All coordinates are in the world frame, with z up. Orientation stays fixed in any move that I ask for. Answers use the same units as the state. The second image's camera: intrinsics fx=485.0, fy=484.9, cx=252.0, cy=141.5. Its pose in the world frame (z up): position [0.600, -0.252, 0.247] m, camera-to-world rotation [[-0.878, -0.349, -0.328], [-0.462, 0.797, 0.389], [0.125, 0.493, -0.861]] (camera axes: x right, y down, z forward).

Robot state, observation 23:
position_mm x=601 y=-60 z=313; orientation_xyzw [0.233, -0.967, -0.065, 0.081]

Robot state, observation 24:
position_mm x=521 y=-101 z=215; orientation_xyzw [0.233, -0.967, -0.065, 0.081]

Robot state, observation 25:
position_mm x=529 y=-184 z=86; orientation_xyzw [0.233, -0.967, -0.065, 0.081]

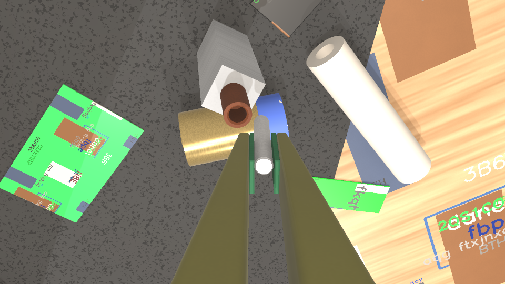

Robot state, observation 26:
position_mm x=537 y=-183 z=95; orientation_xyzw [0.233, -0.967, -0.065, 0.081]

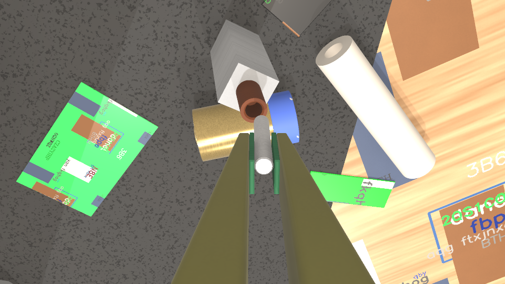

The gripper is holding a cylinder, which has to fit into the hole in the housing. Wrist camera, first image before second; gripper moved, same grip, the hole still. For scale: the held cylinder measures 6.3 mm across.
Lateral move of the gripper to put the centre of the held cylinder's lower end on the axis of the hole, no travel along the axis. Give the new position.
x=539 y=-183 z=95
